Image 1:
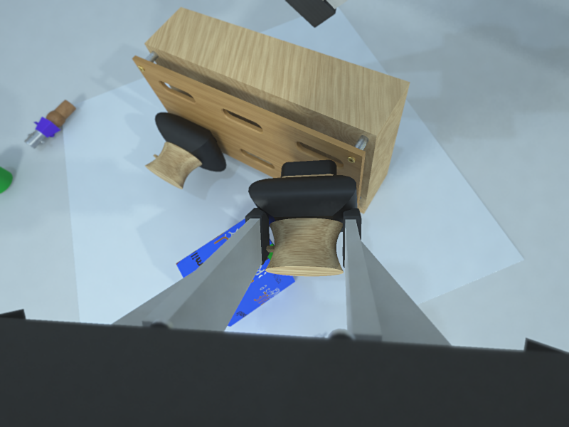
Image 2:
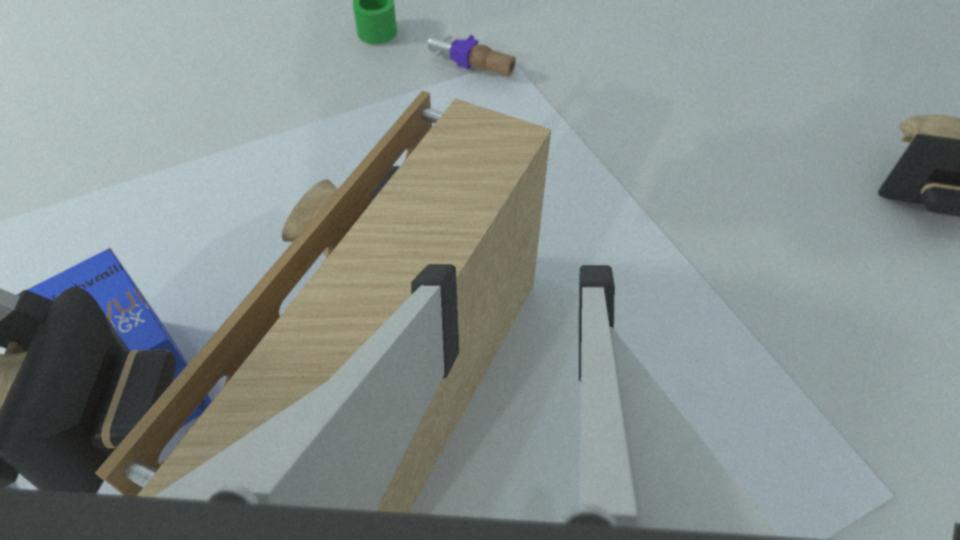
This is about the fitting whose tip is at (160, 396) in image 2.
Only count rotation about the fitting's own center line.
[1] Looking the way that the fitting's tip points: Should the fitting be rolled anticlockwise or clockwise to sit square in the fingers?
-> Clockwise
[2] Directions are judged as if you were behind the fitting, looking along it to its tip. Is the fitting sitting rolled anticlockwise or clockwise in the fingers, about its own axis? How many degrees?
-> 4° anticlockwise
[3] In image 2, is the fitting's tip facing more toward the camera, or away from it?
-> Toward
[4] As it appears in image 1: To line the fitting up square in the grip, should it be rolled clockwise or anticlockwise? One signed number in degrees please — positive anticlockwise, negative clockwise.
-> -4
